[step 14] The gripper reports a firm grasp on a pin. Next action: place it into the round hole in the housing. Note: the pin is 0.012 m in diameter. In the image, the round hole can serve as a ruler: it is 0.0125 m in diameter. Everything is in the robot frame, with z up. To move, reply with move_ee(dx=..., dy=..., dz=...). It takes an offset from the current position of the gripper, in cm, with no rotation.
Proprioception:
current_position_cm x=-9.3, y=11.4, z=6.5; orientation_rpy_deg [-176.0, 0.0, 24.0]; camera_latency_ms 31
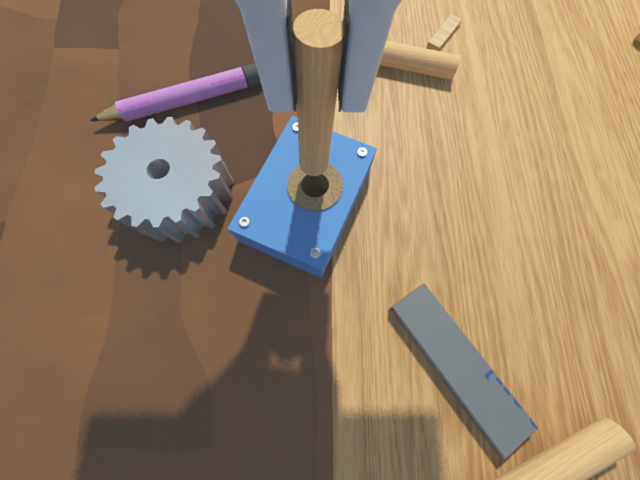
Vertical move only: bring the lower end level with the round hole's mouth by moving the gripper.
move_ee(dx=0.0, dy=0.0, dz=-0.9)
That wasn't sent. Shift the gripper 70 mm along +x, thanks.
move_ee(dx=7.0, dy=0.0, dz=0.0)
